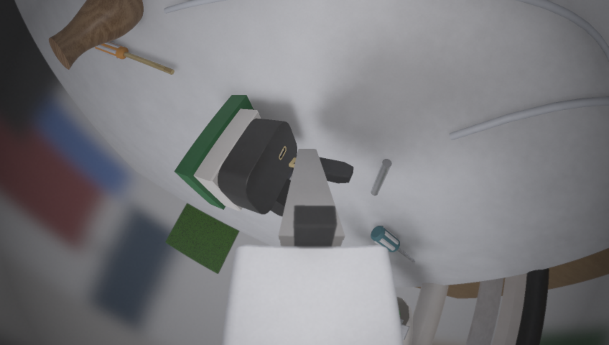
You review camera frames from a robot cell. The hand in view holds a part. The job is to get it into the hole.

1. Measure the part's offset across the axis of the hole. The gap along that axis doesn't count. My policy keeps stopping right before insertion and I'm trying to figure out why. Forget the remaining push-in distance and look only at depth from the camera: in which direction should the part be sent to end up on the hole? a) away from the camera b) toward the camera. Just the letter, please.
a

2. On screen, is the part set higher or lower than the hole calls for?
lower
